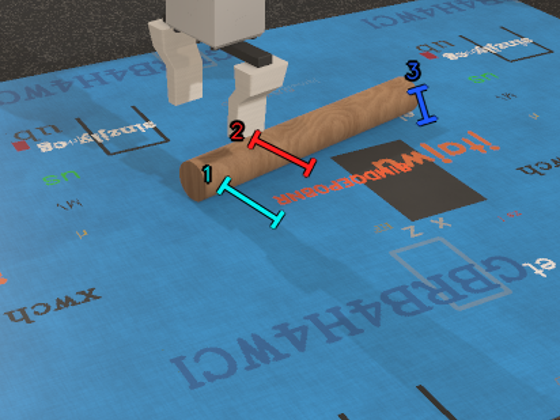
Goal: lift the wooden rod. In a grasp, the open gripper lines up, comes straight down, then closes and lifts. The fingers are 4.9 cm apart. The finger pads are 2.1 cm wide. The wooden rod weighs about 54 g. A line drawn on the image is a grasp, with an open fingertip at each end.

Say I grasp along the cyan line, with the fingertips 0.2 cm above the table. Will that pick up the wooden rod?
No.
